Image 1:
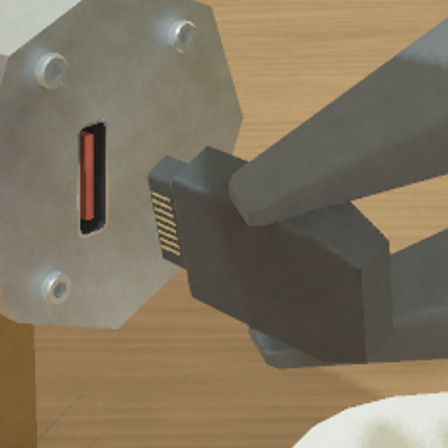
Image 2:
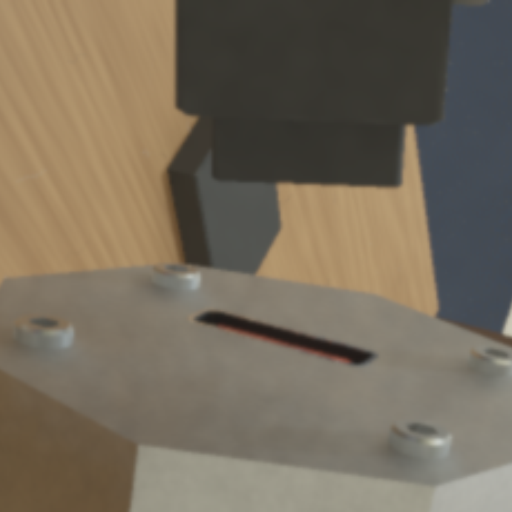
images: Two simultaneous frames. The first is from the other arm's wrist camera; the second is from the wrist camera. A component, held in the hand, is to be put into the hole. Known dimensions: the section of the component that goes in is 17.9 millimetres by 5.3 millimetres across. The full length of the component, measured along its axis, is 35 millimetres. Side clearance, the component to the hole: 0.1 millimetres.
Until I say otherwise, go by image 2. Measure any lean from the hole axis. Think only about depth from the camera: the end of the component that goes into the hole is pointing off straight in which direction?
Away from the camera
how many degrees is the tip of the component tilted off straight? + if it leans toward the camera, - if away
-3°
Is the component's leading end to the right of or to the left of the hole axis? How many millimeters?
Left, 0.1 mm
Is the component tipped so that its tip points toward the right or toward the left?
Its tip points toward the right.
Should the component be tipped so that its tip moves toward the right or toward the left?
Its tip should move toward the left.
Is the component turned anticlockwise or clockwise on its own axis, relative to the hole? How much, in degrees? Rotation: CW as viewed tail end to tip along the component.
Anticlockwise, 20 deg
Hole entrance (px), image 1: (92, 179)
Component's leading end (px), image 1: (165, 207)
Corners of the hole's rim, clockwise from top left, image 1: (79, 128), (105, 120), (105, 227), (80, 236)
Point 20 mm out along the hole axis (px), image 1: (185, 215)
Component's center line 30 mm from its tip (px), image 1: (341, 286)
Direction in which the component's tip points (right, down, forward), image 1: [-0.71, -0.30, 0.64]
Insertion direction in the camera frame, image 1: [-0.64, -0.22, 0.74]
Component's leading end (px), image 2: (307, 178)
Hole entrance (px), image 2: (282, 337)
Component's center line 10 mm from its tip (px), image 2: (311, 69)
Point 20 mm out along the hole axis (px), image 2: (316, 133)
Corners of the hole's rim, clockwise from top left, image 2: (188, 320), (211, 309), (376, 353), (359, 367)
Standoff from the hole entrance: 15.8 mm
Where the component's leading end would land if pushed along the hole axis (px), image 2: (281, 336)
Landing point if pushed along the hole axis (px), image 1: (93, 179)
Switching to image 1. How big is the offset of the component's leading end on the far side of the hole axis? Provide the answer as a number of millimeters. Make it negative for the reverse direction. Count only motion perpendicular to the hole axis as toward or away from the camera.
0.1
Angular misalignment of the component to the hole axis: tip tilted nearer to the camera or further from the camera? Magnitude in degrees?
Nearer, 8 deg
